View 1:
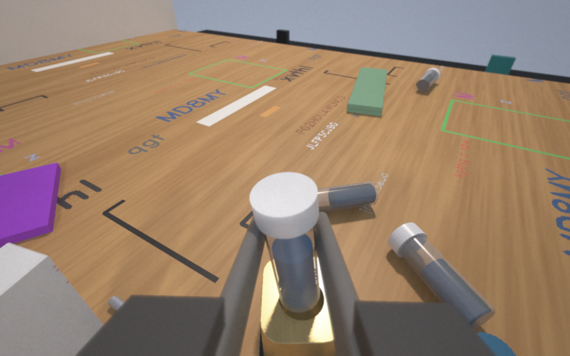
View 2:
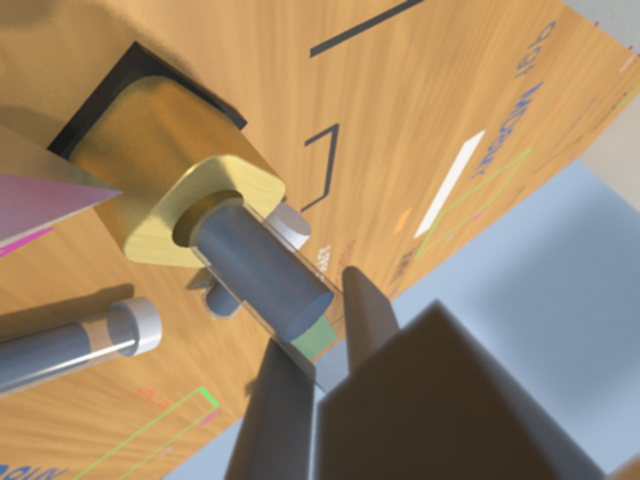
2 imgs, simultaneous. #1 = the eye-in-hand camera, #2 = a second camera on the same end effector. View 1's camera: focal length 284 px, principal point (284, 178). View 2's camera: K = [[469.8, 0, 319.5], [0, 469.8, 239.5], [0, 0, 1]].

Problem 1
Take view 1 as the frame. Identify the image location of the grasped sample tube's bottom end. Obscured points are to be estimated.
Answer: (299, 294)
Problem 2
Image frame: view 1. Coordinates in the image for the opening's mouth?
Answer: (301, 297)
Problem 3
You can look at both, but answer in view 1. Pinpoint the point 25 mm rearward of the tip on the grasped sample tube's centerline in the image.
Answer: (293, 256)
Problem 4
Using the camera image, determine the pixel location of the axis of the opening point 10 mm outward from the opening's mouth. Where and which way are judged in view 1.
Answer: (302, 284)
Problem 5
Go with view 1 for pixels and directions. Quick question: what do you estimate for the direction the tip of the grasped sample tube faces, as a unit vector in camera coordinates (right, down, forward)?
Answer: [0.12, 0.79, 0.60]
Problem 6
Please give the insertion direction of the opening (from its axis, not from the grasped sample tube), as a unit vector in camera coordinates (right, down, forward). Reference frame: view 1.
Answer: [0.00, 0.80, 0.61]
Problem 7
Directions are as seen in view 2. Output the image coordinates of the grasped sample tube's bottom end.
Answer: (217, 224)
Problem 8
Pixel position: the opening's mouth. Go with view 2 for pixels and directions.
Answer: (209, 219)
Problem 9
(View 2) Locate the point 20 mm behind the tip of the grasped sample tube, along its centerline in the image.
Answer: (275, 282)
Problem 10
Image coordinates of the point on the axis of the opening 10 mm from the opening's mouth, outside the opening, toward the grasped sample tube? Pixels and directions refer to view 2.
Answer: (233, 251)
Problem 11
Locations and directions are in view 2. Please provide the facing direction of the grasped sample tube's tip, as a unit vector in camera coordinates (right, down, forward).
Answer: [-0.69, -0.63, 0.34]
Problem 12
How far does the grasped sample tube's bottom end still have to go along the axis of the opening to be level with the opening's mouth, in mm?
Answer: 2.4 mm
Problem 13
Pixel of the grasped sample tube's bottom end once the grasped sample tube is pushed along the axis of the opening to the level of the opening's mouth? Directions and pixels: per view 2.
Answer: (212, 217)
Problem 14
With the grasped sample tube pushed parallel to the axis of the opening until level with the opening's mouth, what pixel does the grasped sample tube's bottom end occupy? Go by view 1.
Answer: (299, 297)
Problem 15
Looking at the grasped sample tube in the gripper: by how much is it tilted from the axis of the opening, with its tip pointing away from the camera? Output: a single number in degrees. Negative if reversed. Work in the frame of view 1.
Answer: 0.8
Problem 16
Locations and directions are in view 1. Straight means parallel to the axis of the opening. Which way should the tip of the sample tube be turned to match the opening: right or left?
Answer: Left
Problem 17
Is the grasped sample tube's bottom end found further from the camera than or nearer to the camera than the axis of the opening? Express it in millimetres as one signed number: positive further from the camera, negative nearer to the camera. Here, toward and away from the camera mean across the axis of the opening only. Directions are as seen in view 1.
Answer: 0.1
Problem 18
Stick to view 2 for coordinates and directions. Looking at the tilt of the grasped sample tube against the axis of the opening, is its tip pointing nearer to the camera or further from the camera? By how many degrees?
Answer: 2.5° further
